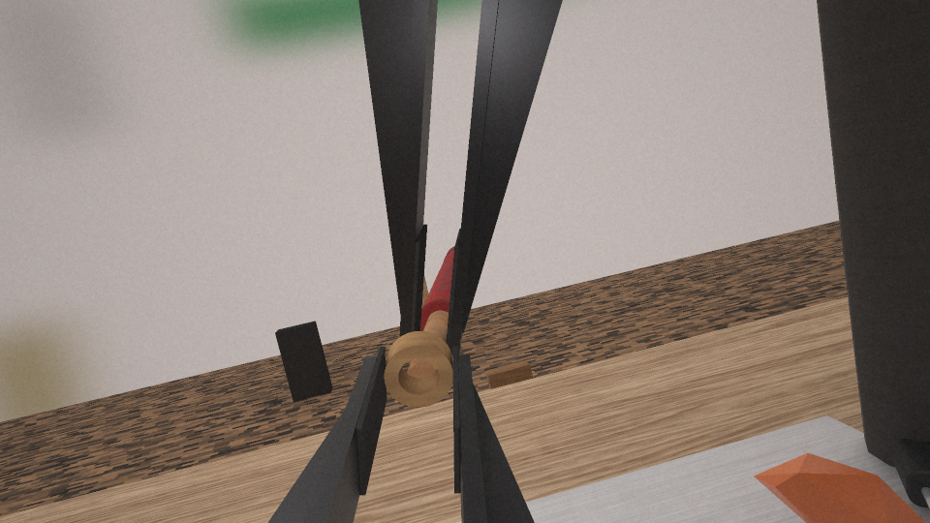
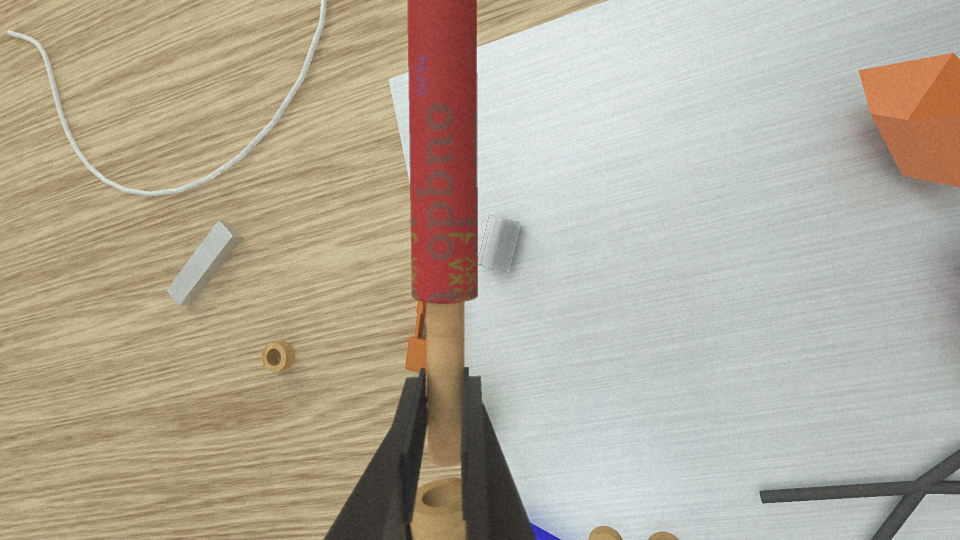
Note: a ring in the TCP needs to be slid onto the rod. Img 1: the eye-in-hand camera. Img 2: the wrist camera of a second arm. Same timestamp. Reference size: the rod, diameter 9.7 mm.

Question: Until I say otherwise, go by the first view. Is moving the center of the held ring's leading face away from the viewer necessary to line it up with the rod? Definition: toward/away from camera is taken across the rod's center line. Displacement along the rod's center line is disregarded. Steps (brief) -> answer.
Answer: The first view: leading end at (419, 360), rod at (423, 375)
The second view: leading end at (442, 495), rod at (446, 459)
Let g be the gap along the axis, d the offset away from the first view's camera, and s the offset to the right in the first view
s ≈ -2.3 mm
In the first view it looks -3.5 mm out along the axis: 0.47 g + 0.88 d + 0.01 s = -3.5
In the second view it looks 8.3 mm out along the axis: 0.91 g - 0.4 d - 0.07 s = 8.3
Solving: g = 5.8 mm, d = -7.1 mm
So: Yes
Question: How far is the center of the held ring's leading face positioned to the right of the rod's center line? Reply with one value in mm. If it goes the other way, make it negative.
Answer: -2.3
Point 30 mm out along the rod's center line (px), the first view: (403, 434)
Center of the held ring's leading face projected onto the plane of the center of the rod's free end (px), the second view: (442, 472)
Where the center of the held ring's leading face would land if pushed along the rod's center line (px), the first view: (423, 351)
